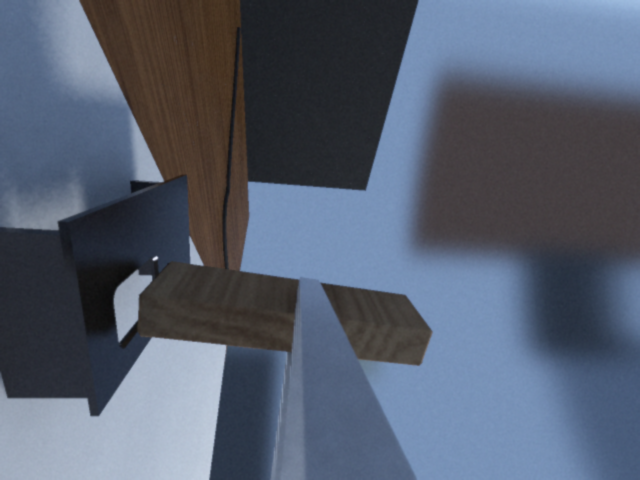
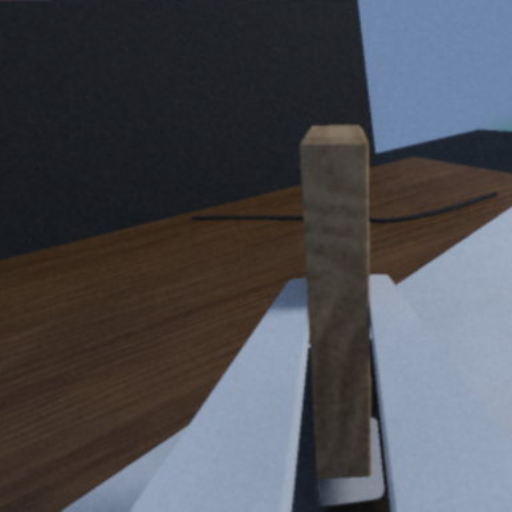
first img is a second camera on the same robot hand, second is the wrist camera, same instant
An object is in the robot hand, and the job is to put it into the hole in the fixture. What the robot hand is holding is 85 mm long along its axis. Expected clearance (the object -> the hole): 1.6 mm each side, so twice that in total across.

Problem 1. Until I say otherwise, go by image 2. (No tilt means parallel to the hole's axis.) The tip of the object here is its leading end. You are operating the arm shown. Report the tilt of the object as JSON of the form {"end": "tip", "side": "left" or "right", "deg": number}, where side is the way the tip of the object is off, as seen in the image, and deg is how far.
{"end": "tip", "side": "left", "deg": 6}
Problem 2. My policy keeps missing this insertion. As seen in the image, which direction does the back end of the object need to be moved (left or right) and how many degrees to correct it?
Left, 6 degrees
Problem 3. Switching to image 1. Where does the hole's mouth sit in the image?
(140, 297)
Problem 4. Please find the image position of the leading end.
(153, 294)
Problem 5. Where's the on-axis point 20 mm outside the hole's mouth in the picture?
(209, 299)
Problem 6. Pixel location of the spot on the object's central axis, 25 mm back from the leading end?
(237, 305)
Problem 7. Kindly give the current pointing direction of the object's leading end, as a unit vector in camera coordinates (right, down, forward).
[-0.97, -0.16, -0.16]
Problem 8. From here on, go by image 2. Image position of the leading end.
(343, 442)
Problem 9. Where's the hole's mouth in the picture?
(349, 452)
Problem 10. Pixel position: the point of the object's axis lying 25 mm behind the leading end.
(341, 364)
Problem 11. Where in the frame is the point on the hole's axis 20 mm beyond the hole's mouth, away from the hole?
(339, 392)
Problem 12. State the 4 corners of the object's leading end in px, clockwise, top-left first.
(324, 413), (363, 411), (367, 477), (320, 480)
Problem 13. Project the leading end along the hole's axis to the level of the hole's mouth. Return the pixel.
(345, 453)
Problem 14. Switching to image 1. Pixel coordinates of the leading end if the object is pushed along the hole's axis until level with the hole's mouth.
(140, 294)
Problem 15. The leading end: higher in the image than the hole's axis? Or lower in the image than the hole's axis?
higher
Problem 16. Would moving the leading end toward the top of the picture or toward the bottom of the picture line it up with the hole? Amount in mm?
0.9 mm down
